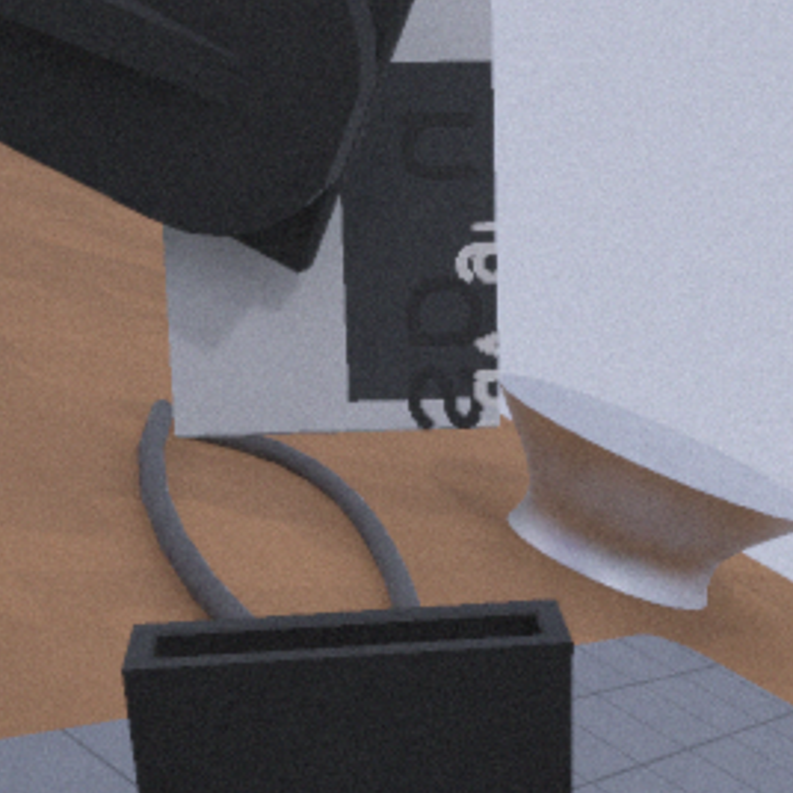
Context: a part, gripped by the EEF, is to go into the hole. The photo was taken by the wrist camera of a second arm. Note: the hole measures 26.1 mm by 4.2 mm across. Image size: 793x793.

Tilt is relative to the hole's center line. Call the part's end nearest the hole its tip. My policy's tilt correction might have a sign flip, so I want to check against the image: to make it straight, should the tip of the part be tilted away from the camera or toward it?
The tip should be tilted away from the camera.
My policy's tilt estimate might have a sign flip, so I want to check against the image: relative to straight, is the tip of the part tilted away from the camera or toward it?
The tip is tilted toward the camera.
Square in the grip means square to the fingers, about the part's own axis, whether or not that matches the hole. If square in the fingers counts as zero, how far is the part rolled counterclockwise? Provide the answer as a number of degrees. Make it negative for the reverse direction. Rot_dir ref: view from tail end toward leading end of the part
23
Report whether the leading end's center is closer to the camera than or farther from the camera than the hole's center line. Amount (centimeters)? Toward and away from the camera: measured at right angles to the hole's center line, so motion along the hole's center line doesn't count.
1.62 cm farther
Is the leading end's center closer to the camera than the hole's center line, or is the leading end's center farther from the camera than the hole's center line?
farther
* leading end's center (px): (338, 432)
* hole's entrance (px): (347, 632)
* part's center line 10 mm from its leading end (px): (332, 294)
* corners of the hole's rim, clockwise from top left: (156, 632), (534, 609), (542, 633), (151, 657)
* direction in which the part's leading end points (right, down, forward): [0.03, 0.98, 0.19]
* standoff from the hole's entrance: 0.93 cm
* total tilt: 15°
